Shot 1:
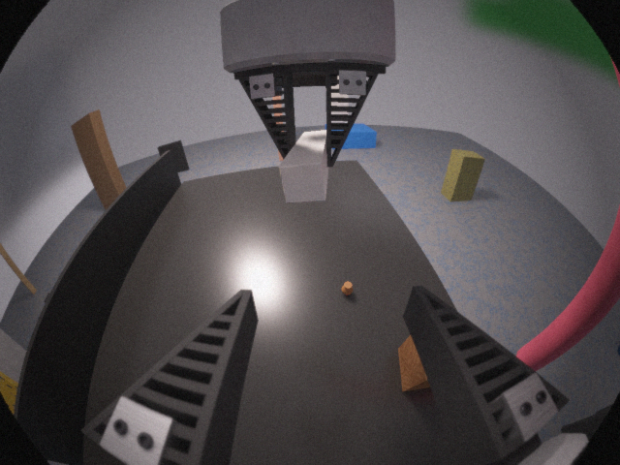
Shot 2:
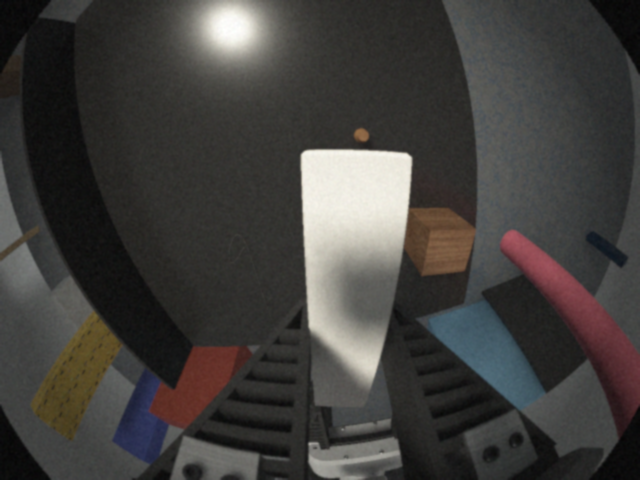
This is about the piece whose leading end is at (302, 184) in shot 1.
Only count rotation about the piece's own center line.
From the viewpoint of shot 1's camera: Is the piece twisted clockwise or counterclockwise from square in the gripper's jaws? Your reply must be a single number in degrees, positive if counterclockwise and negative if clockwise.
6
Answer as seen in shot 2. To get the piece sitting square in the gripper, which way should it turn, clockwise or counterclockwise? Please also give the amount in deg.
6 degrees counterclockwise
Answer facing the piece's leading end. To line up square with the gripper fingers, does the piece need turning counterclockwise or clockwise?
Clockwise
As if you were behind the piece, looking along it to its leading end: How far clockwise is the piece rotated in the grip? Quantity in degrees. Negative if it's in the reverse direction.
6
